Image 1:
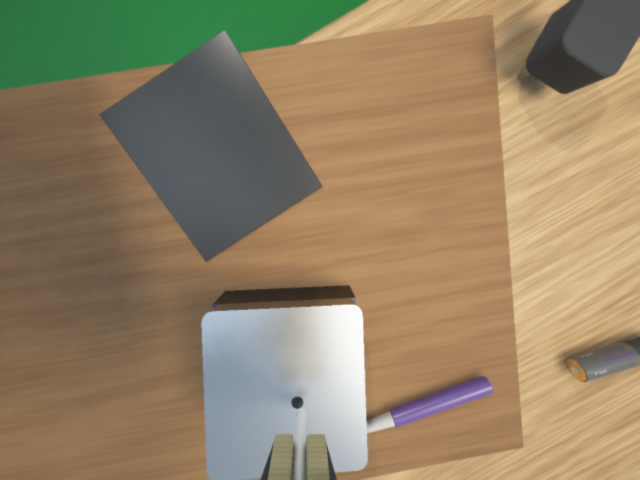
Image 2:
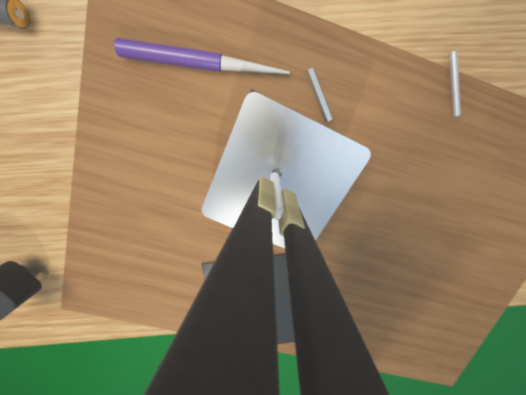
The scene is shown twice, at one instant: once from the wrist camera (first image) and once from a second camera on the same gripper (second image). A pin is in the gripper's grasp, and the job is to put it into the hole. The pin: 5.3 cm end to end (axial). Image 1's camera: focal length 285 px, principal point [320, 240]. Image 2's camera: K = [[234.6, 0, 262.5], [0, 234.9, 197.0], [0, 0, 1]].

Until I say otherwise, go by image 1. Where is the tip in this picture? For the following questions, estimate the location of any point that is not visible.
[301, 413]

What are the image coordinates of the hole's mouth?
[297, 402]

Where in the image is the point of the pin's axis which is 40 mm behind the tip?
[299, 473]

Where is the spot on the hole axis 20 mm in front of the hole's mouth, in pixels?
[296, 424]

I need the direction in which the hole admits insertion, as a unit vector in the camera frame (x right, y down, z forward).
[-0.05, 0.01, 1.00]

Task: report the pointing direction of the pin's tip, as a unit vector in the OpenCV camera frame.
[-0.05, 0.01, 1.00]

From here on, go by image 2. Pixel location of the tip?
[274, 176]

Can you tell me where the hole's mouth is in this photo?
[277, 173]

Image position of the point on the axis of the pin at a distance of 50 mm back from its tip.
[277, 211]

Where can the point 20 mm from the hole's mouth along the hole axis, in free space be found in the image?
[278, 183]

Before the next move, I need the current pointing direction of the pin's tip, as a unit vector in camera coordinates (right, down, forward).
[0.02, -0.41, 0.91]

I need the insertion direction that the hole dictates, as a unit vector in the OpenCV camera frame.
[0.02, -0.41, 0.91]

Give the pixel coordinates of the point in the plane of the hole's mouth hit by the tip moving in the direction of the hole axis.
[274, 171]

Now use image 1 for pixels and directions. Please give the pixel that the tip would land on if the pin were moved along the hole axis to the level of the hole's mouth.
[301, 402]

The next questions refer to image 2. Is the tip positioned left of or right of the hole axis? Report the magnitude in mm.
Left, 2 mm

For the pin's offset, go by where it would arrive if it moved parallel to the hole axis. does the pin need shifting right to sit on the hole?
yes
